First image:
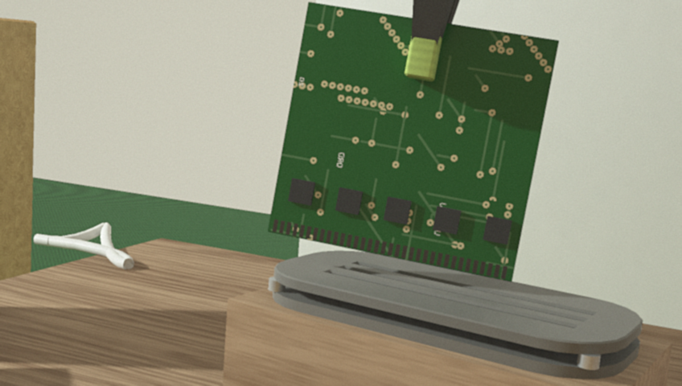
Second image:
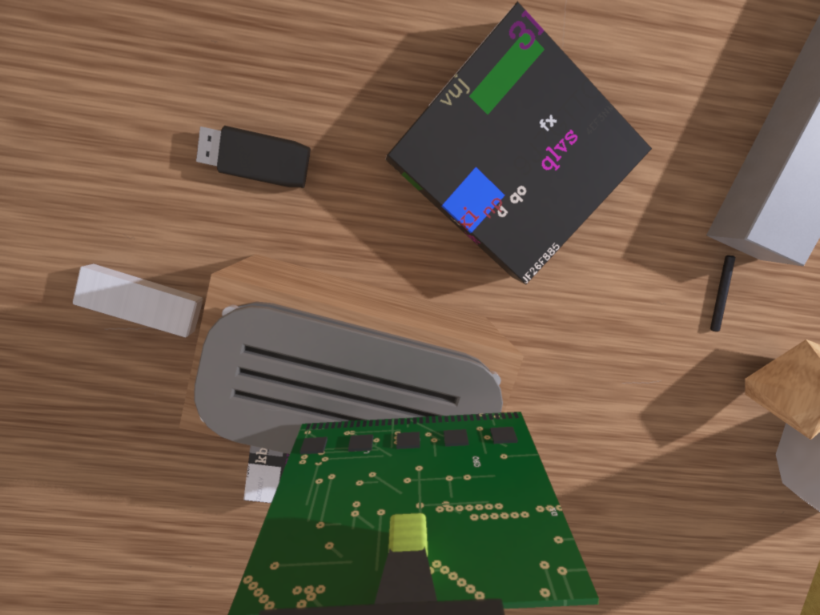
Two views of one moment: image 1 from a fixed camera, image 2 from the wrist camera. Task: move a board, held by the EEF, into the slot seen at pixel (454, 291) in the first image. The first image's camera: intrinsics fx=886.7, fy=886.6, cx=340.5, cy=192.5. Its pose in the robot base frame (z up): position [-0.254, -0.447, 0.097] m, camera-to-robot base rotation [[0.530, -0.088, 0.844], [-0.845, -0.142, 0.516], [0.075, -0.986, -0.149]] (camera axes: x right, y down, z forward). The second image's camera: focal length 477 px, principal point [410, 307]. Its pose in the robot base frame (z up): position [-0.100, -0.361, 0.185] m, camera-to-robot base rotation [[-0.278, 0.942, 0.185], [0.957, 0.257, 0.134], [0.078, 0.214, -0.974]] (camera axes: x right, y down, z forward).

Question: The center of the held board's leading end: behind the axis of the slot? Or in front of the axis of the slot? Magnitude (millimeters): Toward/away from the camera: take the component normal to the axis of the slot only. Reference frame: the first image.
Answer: 8.9 mm behind

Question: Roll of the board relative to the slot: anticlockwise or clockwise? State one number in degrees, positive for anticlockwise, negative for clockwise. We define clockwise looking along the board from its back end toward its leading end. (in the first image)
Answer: 20

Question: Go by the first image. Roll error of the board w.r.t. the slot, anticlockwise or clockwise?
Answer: anticlockwise

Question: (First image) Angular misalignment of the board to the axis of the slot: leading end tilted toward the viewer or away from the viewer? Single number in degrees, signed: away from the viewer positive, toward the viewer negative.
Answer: -6

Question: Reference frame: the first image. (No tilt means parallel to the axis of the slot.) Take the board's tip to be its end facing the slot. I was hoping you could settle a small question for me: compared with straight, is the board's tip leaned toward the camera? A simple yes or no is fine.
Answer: Yes

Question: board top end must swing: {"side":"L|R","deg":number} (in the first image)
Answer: {"side":"L","deg":5}

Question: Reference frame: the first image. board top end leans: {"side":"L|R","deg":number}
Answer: {"side":"R","deg":5}

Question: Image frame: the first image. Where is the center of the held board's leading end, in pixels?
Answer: [386, 256]

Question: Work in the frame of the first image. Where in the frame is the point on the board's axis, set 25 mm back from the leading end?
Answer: [403, 168]

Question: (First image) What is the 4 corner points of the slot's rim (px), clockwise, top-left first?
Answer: [342, 267], [346, 266], [582, 317], [579, 319]

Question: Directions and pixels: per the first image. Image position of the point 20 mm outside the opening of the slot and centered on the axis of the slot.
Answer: [461, 218]

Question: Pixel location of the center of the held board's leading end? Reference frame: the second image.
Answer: [411, 419]

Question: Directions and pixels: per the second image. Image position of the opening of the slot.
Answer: [347, 397]

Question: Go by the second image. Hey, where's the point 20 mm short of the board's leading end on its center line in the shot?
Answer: [411, 457]

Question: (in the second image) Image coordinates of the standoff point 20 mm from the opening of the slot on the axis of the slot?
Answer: [343, 425]

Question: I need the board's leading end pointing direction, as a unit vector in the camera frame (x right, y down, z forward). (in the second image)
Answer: [0.00, -0.32, 0.95]

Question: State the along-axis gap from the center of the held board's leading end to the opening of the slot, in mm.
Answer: 5.9

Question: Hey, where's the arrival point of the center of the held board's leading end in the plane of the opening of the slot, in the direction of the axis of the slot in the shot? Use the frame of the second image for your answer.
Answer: [409, 411]

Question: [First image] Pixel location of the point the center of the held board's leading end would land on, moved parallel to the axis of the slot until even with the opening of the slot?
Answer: [385, 276]
